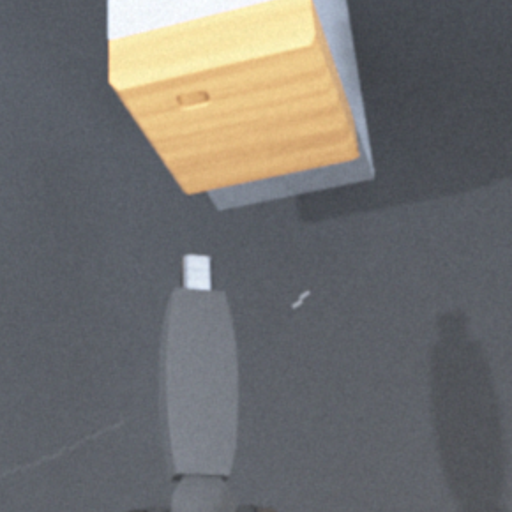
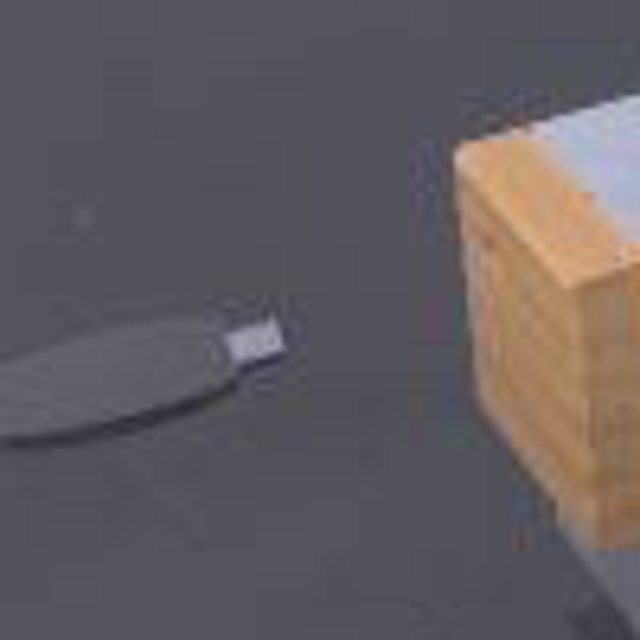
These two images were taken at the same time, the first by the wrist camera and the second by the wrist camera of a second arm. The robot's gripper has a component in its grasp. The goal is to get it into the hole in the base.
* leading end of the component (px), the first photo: (196, 260)
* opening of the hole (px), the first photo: (193, 100)
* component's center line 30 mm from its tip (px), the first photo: (200, 486)
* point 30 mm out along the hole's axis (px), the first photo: (205, 295)
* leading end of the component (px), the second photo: (278, 340)
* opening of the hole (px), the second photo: (492, 251)
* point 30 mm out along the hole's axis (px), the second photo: (206, 334)
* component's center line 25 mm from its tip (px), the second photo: (34, 404)
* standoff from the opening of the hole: 22.5 mm
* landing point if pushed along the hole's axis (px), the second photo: (487, 278)
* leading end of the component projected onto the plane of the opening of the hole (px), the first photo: (188, 120)
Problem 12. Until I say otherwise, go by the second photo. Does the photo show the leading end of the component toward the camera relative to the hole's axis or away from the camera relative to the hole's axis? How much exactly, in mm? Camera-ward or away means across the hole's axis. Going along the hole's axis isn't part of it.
away, 4.4 mm
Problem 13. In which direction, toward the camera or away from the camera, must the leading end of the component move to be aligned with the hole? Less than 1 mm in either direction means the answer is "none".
toward
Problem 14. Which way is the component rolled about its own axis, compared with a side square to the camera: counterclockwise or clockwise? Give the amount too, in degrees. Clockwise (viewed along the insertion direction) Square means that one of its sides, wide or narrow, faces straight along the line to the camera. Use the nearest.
Hard to tell from this view: probably between 39° clockwise and 35° counterclockwise. A closer look or another angle would help.
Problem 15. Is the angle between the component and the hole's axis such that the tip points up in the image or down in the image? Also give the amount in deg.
down, 1°
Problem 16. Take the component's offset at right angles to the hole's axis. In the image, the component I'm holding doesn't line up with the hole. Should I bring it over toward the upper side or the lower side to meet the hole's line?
upper
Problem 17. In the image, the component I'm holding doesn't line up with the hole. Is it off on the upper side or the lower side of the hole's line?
lower
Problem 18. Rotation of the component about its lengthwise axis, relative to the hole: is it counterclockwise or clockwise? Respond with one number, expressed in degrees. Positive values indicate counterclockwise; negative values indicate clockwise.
-32
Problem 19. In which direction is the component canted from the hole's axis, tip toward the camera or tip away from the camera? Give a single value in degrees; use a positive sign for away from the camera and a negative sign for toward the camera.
-2
